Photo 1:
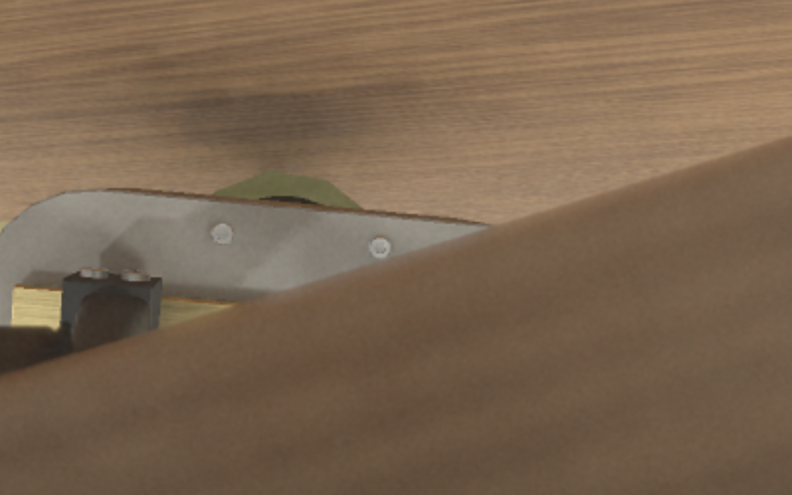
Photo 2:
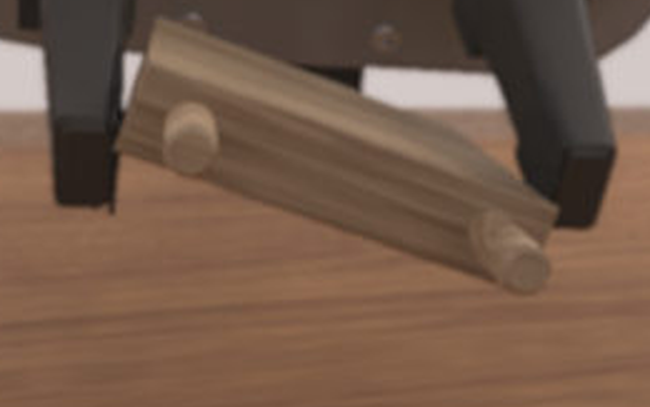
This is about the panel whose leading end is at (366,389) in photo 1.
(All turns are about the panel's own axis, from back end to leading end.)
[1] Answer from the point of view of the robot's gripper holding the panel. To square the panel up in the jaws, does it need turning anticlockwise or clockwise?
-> clockwise
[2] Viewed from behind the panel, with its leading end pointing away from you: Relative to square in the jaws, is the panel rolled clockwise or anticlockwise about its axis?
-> anticlockwise
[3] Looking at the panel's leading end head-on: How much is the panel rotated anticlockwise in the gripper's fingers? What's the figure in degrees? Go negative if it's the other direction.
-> -17
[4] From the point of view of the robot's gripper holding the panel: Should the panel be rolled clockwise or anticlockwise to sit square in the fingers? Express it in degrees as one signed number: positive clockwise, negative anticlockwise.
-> 17
